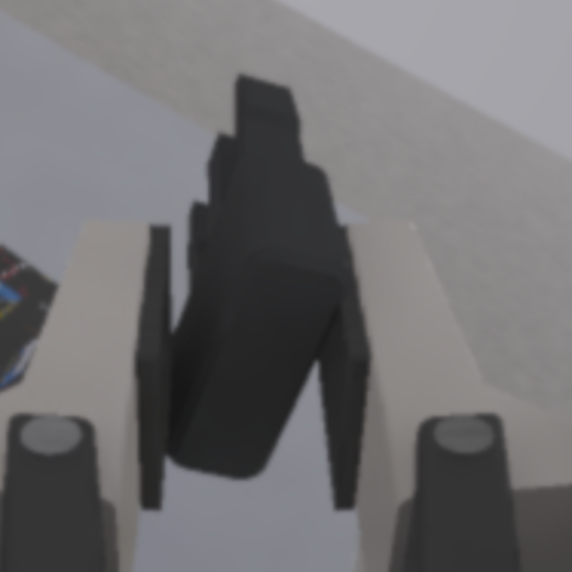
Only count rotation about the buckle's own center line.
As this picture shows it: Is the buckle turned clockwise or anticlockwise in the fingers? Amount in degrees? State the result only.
clockwise, 17°
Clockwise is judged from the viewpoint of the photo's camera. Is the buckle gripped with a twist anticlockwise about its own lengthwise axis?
no
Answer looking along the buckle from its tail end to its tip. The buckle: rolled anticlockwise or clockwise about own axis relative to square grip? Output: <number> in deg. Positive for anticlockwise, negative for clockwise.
-17
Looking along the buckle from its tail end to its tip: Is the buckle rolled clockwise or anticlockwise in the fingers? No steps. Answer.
clockwise
